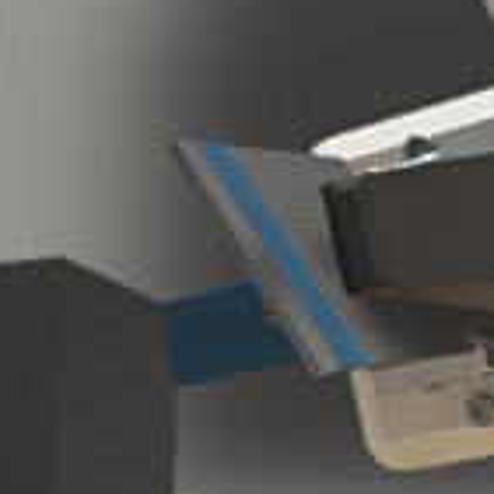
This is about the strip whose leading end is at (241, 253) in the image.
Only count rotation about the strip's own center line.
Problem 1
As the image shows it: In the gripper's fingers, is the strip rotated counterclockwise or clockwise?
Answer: counterclockwise

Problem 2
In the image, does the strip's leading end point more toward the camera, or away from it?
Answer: toward
